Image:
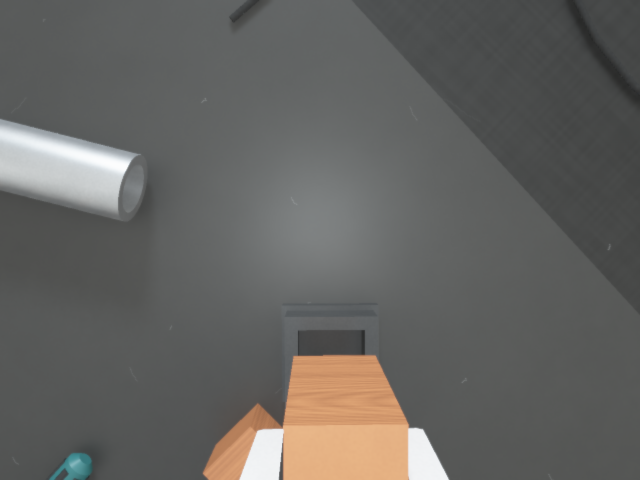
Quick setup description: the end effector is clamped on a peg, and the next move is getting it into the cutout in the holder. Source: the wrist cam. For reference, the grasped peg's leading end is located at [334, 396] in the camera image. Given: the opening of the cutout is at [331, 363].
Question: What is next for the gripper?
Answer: It's lined up and straight, so guide it straight in.

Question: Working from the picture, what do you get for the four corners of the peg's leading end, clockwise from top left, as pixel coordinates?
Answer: [293, 356], [375, 355], [375, 435], [294, 436]

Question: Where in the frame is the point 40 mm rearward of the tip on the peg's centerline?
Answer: [342, 458]

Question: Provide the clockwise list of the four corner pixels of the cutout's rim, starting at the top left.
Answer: [297, 330], [364, 329], [365, 396], [298, 396]

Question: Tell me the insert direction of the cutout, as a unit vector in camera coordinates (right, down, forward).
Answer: [-0.01, -0.02, 1.00]

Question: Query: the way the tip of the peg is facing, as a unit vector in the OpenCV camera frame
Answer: [-0.01, -0.03, 1.00]

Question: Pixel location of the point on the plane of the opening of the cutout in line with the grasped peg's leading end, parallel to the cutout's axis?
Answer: [331, 363]
